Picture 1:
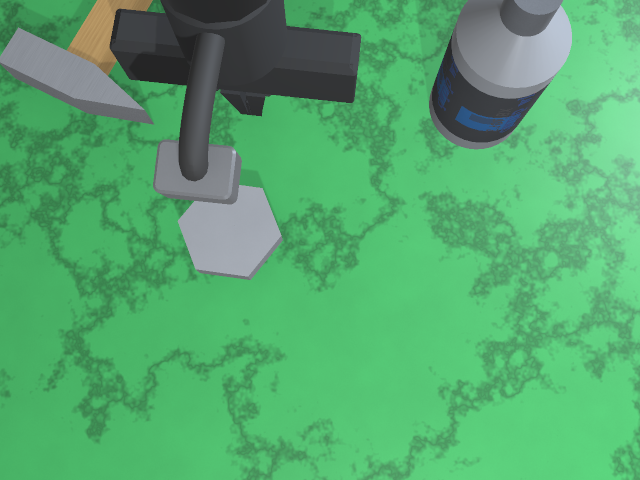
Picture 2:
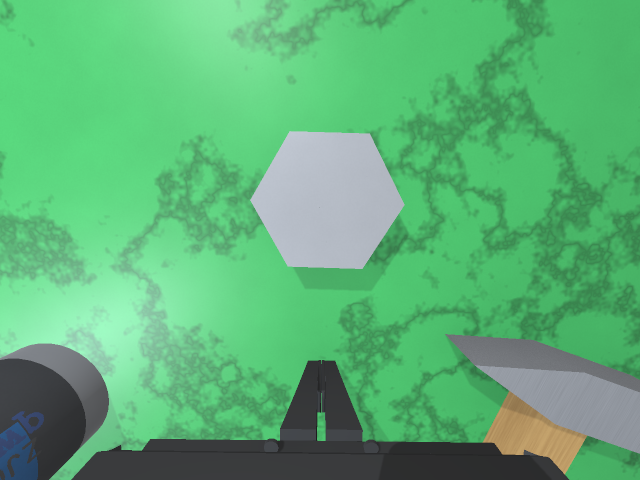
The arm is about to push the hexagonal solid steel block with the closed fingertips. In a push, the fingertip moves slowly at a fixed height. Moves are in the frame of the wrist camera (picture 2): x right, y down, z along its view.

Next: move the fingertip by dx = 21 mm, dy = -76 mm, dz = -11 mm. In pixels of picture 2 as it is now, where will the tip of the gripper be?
(362, 234)

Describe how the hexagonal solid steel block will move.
It slides, and turns counterclockwise by about 15° (seen from above).

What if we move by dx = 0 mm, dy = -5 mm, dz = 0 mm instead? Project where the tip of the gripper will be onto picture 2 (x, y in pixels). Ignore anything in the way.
(321, 360)

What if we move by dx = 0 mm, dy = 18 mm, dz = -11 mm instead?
(321, 415)

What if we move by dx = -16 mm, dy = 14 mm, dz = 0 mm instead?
(293, 394)

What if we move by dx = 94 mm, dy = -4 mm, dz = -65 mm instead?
(626, 464)

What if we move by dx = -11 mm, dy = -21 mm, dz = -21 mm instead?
(299, 348)
